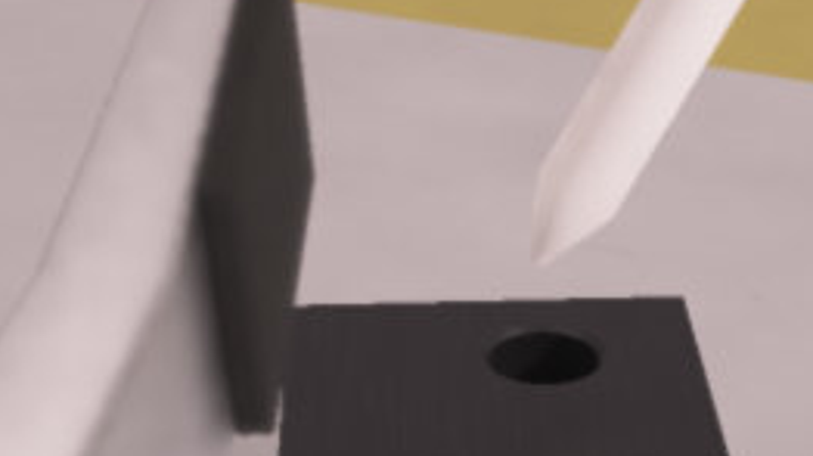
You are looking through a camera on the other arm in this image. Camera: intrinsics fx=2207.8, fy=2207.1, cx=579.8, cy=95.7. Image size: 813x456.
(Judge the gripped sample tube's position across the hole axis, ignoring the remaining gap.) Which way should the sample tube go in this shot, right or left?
It should go right.
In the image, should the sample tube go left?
No
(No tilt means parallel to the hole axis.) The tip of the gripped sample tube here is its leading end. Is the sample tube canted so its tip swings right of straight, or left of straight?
Left
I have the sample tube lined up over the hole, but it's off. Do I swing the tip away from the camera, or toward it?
Away from the camera.
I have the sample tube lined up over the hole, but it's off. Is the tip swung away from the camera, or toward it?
Toward the camera.
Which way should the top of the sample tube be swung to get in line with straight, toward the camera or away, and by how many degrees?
Toward the camera, 13°
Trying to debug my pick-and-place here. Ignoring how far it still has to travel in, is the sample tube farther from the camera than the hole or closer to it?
Farther
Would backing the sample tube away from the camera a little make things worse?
Yes
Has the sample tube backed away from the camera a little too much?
Yes
